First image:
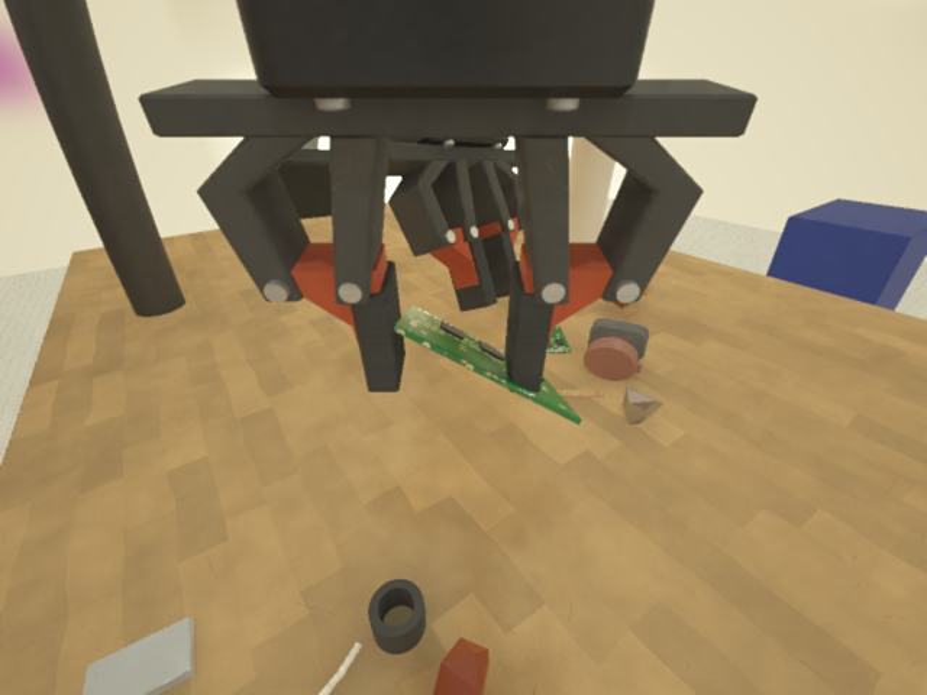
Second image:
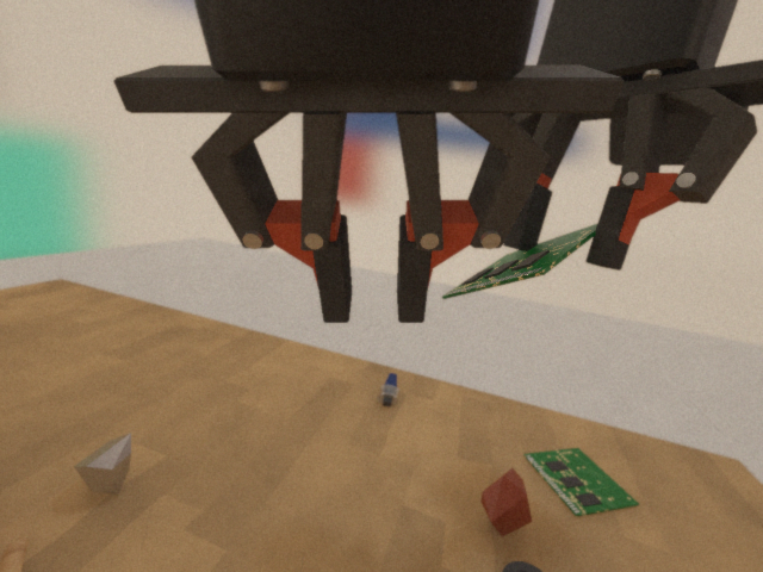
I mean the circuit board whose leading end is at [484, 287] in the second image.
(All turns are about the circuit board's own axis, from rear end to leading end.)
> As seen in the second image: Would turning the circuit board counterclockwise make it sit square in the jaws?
No
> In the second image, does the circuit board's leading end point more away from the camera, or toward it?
Toward
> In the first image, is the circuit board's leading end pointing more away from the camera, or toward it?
Away
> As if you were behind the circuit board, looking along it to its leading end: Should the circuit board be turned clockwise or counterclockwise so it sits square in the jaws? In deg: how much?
27.9° counterclockwise
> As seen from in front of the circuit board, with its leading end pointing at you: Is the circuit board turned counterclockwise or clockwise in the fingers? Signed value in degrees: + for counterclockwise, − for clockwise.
27.9
